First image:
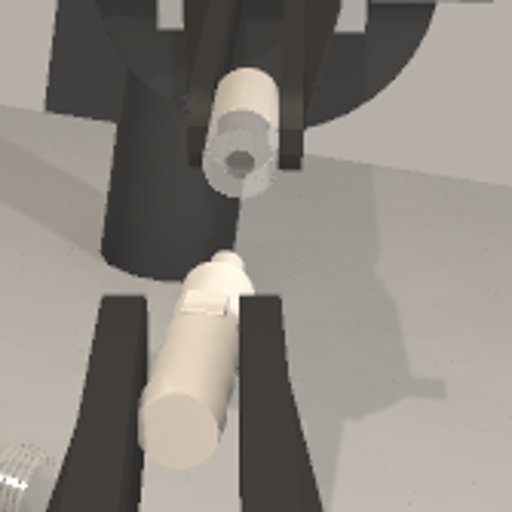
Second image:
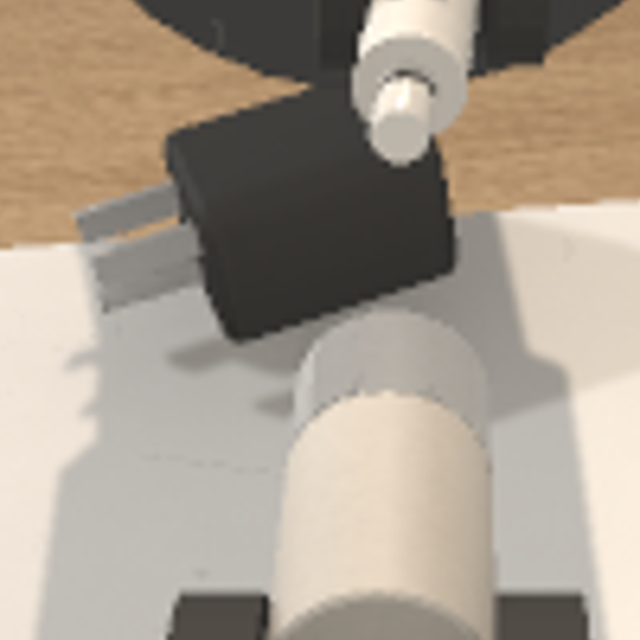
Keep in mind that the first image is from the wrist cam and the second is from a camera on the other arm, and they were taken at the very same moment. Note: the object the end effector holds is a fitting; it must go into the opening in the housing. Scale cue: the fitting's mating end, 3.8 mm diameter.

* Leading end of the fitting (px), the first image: (227,266)
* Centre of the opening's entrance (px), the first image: (239,164)
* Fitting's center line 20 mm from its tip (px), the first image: (198,359)
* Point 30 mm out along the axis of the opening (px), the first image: (225,278)
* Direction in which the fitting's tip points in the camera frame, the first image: [0.13, -0.24, 0.96]
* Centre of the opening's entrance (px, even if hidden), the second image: (392,396)
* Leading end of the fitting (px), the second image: (399,137)
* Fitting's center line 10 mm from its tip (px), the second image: (412,68)
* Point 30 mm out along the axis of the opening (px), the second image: (402,159)
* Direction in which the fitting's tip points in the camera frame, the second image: [-0.08, 0.45, -0.89]
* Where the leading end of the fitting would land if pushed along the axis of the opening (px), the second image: (388,371)
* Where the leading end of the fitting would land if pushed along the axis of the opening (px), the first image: (240,154)
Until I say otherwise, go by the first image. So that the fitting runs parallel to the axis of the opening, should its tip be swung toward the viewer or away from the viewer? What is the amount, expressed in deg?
3.7 deg toward
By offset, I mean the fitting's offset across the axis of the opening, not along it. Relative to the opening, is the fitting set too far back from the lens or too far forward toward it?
Too far forward toward the lens, 1.5 mm.
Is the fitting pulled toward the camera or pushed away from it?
pulled
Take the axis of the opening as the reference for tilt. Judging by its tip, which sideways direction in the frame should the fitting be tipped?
Left
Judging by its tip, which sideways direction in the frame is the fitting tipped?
Right
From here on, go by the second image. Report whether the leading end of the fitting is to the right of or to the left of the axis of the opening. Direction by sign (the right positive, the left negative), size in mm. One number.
-0.2
